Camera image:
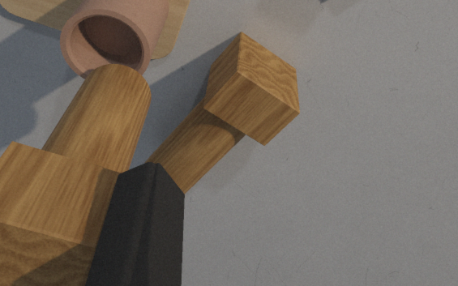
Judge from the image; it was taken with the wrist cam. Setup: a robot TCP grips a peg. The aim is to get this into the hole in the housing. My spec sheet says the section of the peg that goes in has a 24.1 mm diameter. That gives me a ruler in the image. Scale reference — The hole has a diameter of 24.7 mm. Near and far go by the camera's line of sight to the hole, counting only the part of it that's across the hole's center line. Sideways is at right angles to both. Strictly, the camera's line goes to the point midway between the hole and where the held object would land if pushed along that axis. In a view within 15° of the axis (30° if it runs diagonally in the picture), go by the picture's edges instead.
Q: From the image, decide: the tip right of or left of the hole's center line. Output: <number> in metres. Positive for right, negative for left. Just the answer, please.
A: 0.0104
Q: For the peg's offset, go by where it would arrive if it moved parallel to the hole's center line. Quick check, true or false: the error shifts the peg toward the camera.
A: False
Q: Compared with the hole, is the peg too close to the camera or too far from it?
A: Too far
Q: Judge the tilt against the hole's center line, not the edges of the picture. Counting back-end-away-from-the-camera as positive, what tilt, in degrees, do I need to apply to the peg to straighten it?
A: 7 degrees
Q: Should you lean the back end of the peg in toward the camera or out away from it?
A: away
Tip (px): (116, 94)
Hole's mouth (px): (105, 49)
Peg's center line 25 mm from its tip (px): (97, 135)
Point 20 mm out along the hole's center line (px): (86, 83)
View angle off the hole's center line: 36°
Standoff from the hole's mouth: 0.0036 m
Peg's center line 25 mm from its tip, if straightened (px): (95, 143)
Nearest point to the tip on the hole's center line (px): (102, 55)
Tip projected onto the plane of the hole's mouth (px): (119, 88)
